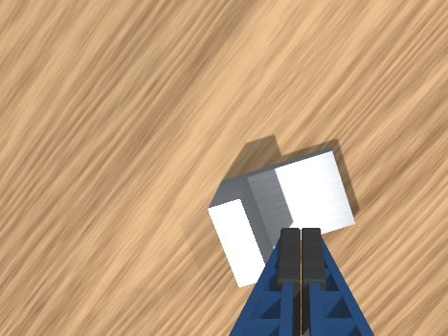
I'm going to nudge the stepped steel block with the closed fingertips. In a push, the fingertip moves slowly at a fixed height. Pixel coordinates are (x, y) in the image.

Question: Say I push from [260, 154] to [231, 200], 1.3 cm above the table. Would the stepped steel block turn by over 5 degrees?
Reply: Yes
